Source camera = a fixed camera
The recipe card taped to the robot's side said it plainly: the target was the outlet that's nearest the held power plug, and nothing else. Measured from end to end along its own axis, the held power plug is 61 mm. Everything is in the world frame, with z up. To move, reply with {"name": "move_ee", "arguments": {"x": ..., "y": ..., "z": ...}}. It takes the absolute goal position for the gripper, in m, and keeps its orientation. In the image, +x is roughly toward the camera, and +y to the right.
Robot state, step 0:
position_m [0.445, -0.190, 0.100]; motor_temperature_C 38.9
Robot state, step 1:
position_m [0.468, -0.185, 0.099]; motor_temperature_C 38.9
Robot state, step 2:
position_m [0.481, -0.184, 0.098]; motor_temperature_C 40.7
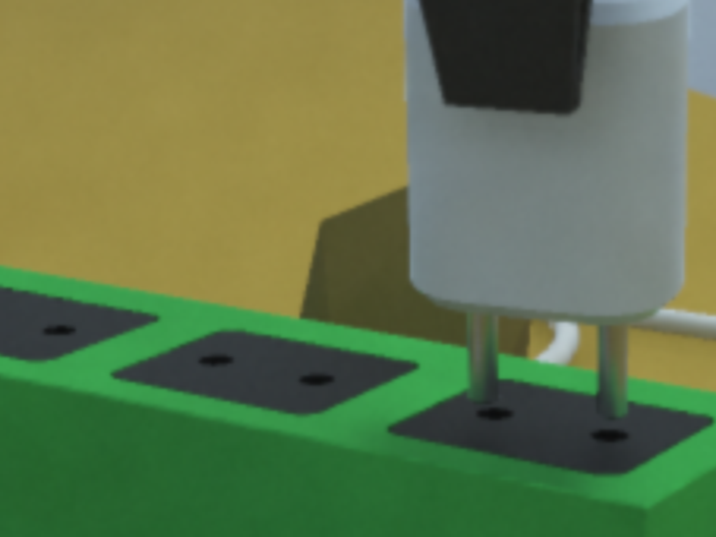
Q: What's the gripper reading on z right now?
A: 0.098 m
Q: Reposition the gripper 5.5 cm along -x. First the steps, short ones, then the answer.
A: Now at [0.481, -0.184, 0.098]
Move by [-0.055, 0.000, 0.000]
x: 0.481 - 0.055 = 0.426
y: -0.184 + 0.000 = -0.184
z: 0.098 + 0.000 = 0.098
Final answer: {"name": "move_ee", "arguments": {"x": 0.426, "y": -0.184, "z": 0.098}}
